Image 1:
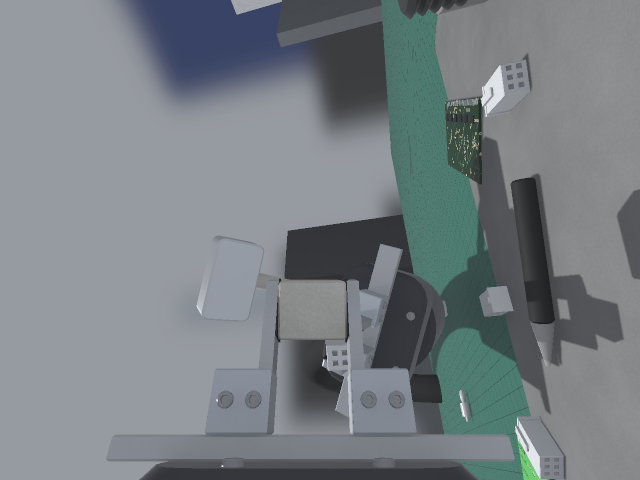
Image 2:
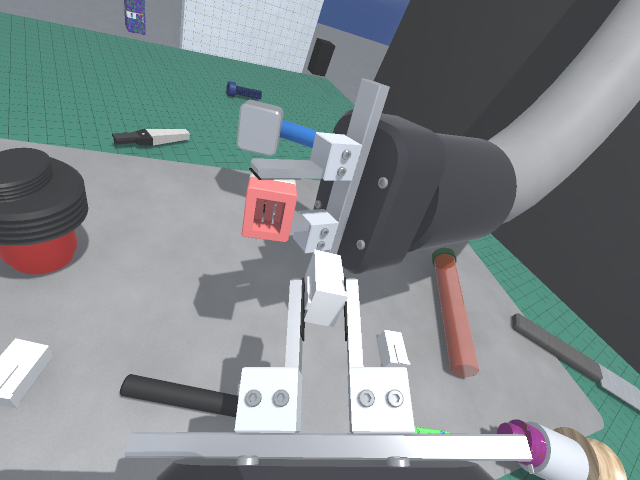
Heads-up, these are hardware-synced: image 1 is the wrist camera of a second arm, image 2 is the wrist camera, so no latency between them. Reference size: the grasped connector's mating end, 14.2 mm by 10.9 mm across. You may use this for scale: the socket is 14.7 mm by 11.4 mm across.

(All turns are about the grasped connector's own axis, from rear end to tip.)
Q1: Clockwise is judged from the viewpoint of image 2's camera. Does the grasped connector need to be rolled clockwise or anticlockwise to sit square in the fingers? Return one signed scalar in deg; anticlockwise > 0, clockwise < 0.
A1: 19

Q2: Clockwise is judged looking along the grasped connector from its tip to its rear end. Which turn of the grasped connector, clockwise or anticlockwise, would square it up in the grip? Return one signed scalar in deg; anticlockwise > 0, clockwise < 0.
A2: -19

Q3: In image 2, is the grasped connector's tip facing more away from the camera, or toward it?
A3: away

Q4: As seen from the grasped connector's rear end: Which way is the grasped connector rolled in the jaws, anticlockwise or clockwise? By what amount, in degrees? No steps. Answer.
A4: 19° clockwise
